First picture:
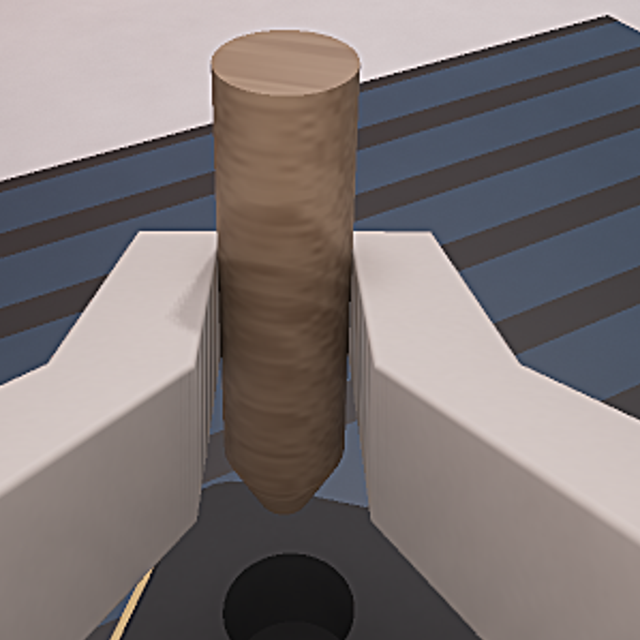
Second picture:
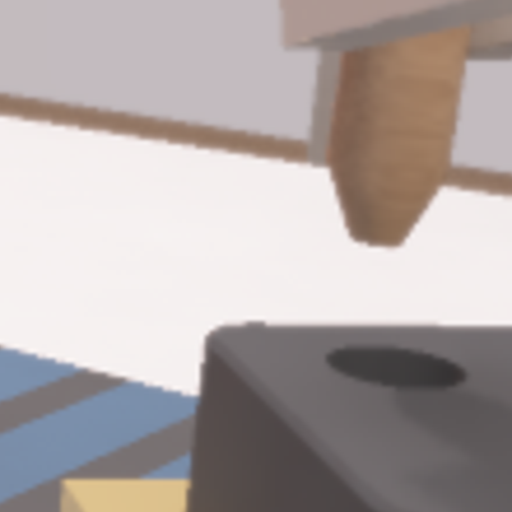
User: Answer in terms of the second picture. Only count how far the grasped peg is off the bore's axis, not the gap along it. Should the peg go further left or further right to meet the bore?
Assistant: right
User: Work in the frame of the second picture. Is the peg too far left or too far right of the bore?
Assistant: left
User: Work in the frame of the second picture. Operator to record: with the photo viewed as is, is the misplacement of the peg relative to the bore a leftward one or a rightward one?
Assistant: Leftward
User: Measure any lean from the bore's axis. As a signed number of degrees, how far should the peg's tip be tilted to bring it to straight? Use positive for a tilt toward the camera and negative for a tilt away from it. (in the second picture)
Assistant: -1.6°
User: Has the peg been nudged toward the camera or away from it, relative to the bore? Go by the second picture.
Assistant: Away from it
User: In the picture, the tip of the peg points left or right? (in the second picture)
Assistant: left
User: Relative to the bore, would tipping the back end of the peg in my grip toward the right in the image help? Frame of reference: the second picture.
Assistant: No
